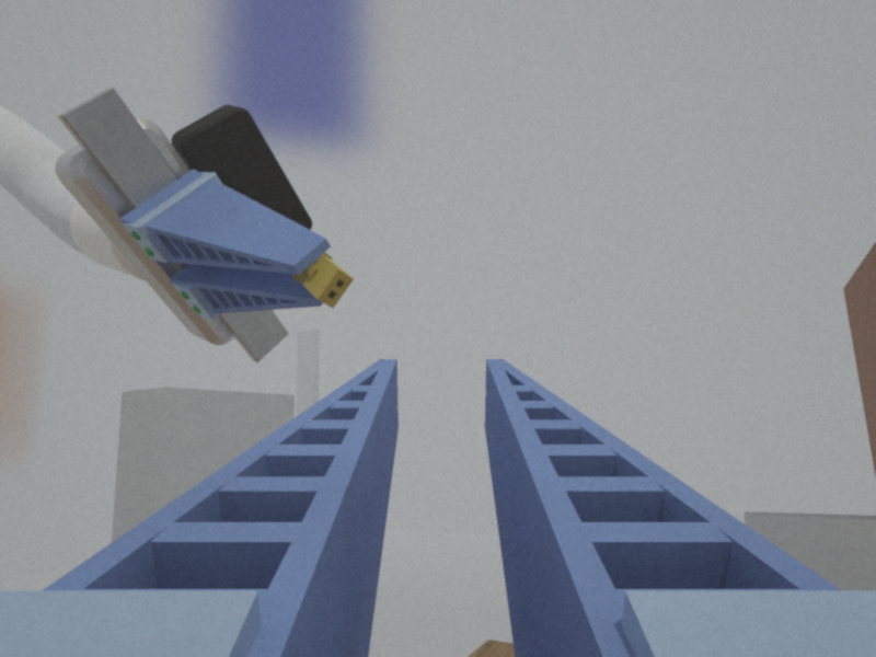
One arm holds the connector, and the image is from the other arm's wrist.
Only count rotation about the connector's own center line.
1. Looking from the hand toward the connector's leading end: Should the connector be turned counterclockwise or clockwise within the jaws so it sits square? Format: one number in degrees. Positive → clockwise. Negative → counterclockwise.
-24
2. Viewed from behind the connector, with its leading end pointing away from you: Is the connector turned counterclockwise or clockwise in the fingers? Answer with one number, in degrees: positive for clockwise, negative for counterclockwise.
+24
